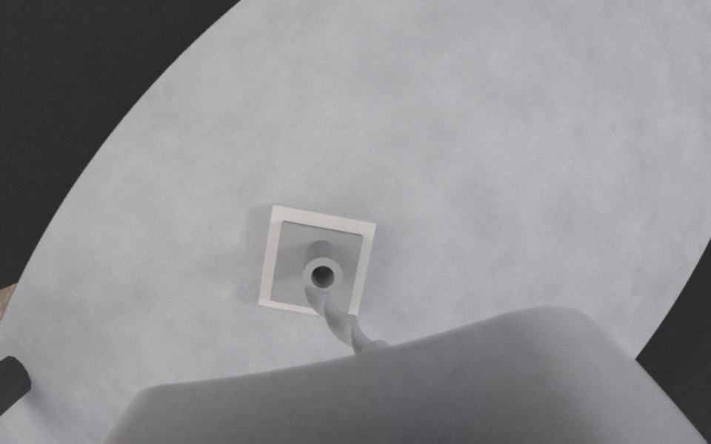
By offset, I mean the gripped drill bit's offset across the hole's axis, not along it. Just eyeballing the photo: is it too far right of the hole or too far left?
It's too far left.

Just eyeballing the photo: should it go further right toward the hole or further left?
It should go further right.

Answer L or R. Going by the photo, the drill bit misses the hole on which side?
L

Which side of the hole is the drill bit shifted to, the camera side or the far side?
The far side, 2.2 mm.

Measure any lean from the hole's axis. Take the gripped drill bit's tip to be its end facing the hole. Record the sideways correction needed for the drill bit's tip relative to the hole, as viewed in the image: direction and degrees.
Right, 17°

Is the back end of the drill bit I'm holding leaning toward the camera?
No.

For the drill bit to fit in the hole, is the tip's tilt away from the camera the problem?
No

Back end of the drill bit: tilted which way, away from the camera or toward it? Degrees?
Away from the camera, 2°
